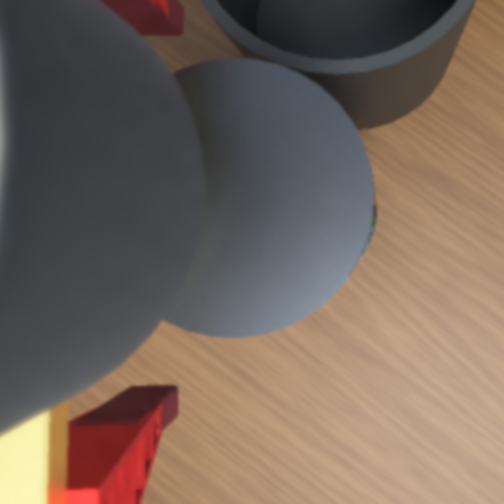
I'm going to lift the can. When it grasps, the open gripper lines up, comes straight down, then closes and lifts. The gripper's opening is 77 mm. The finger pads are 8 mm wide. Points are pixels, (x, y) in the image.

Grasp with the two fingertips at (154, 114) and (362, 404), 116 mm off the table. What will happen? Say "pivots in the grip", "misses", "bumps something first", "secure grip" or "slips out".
secure grip
